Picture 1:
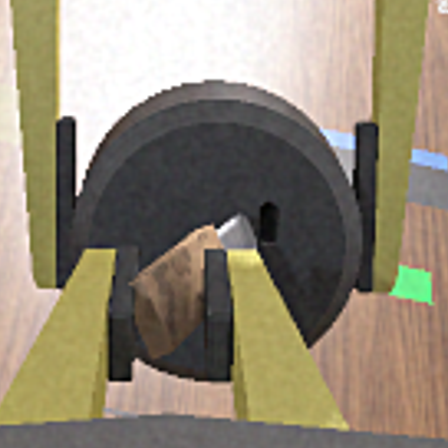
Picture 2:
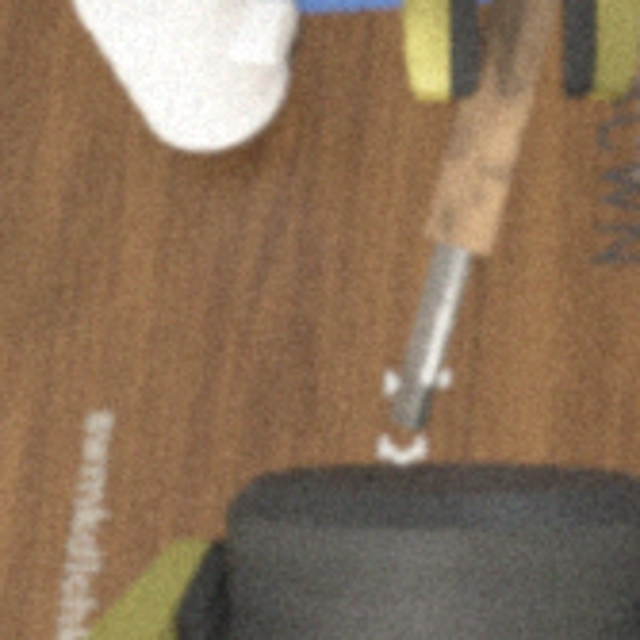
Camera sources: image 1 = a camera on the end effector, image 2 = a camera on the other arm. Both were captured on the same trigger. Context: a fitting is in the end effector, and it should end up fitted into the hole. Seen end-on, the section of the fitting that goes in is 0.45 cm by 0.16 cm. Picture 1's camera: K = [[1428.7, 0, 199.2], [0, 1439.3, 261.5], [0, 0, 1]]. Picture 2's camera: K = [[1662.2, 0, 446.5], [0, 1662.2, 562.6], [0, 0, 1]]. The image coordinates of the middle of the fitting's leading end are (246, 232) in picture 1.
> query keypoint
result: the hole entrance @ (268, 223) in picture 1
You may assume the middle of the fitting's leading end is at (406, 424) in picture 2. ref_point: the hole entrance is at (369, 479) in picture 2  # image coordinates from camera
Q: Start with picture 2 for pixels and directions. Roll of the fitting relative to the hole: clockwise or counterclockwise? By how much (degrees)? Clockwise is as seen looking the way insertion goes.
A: Counterclockwise, 26 degrees
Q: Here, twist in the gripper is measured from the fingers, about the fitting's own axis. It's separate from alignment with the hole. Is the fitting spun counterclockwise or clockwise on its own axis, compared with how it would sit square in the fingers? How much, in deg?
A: Counterclockwise, 26 degrees
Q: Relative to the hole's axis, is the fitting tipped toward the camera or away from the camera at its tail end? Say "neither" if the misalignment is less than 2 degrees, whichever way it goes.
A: Toward
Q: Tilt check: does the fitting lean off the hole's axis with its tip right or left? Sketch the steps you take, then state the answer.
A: Tip at (406, 424)
30 mm back along its center line: (516, 26)
If it were straight, that would be at (405, 14)
The difference has a component of 109.8 px right
At about 13.72 px/mm, that's 109.8 / 13.72 = 8.0 mm
Its tail end leans asin(8.0 / 30) = 15° that way, so its tip points left
So: Left
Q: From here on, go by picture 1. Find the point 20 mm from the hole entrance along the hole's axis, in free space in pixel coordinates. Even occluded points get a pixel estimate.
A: (280, 273)
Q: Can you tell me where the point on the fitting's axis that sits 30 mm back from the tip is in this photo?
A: (174, 295)
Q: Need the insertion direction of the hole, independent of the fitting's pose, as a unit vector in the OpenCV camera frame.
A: [-0.02, -0.28, 0.96]
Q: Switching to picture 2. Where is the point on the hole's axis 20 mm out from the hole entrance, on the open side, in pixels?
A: (367, 211)
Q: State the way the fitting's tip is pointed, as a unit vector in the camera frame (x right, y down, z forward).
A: [-0.27, 0.95, 0.18]
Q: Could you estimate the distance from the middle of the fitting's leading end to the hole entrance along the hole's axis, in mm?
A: 4.2 mm
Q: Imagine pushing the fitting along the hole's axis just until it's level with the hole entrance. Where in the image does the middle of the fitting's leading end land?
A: (406, 479)
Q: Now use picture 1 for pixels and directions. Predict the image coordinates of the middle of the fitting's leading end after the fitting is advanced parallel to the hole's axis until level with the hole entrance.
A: (244, 222)
